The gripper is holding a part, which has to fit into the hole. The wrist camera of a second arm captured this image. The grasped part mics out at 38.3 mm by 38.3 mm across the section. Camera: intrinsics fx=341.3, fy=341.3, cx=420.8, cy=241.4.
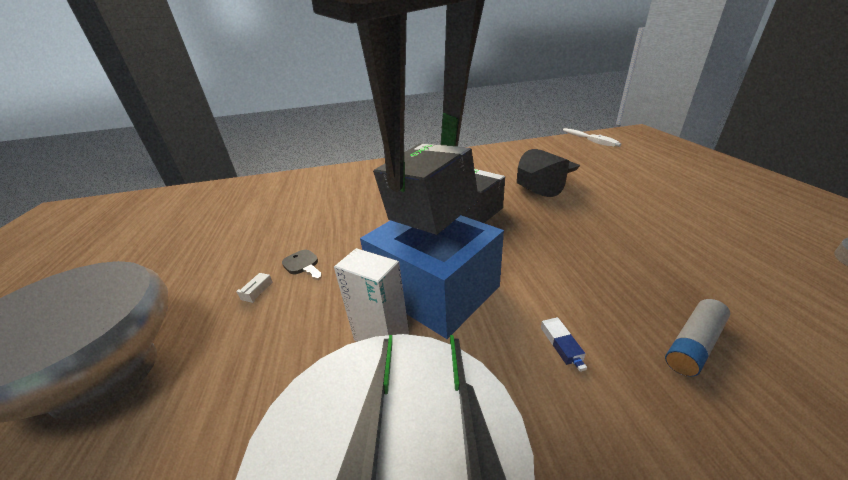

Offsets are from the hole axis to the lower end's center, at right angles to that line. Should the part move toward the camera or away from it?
toward

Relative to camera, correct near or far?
Near

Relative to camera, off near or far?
Far

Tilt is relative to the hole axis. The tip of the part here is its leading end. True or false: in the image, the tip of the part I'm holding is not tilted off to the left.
True

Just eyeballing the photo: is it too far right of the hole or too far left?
It's too far left.
